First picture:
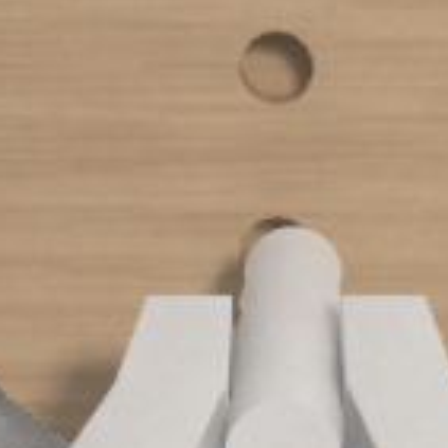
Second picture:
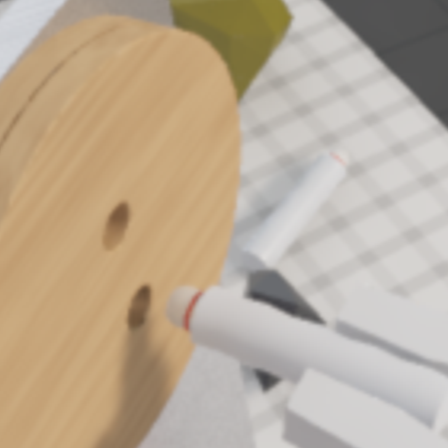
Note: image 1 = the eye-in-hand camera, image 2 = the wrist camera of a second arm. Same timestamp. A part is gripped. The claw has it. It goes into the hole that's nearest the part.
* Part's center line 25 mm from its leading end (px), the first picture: [290, 324]
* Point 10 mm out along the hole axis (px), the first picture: [276, 275]
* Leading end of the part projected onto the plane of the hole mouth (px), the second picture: [144, 292]
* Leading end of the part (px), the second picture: [173, 302]
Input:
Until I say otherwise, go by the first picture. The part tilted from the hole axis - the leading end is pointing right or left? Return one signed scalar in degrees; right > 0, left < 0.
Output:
1
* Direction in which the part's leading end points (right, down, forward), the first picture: [0.02, -0.38, 0.92]
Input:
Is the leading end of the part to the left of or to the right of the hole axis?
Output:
Right
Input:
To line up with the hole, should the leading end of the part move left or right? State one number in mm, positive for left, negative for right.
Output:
2
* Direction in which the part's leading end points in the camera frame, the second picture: [-0.90, -0.39, 0.19]
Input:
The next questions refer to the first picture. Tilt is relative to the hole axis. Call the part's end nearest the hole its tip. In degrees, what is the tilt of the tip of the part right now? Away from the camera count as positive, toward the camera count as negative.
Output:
-2°
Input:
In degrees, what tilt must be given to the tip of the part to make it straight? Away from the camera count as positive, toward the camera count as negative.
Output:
+2°
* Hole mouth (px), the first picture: [277, 252]
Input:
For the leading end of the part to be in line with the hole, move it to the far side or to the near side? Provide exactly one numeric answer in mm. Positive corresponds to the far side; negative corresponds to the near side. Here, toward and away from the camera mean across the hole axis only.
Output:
2
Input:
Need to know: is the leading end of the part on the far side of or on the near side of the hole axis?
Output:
Near side
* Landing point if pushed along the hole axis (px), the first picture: [293, 238]
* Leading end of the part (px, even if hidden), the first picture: [294, 253]
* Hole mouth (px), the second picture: [140, 307]
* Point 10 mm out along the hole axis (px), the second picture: [183, 322]
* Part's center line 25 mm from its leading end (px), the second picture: [284, 346]
